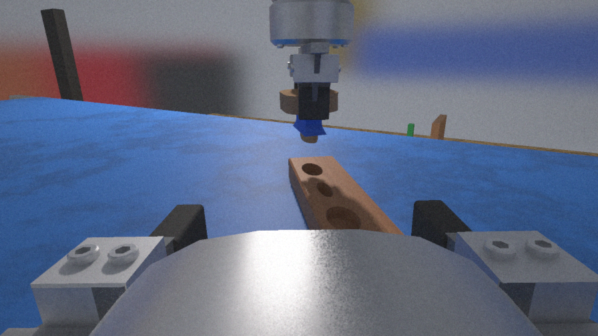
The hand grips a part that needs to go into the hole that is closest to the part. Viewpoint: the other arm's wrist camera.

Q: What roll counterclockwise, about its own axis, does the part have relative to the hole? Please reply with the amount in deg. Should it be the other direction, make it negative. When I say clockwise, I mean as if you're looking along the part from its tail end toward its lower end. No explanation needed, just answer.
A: 5
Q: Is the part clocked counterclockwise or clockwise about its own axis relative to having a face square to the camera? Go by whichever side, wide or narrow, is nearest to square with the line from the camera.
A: Counterclockwise
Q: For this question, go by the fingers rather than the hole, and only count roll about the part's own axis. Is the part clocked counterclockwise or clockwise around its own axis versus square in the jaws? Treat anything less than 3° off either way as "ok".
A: Counterclockwise
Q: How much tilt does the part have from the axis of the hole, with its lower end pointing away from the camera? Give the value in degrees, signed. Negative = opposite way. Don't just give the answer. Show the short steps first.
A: If it were straight, the part would be seen about 76° from end-on
It's seen about 74° from end-on
Its tail end leans 76 - 74 = 2° towards the camera, so its lower end points away from the camera
Answer: 2
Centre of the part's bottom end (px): (308, 139)
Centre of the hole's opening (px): (312, 169)
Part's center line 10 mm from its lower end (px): (308, 126)
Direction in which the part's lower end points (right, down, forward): [0.03, 0.94, 0.35]
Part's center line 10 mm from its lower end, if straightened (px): (309, 126)
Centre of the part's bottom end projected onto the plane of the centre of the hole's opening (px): (308, 166)
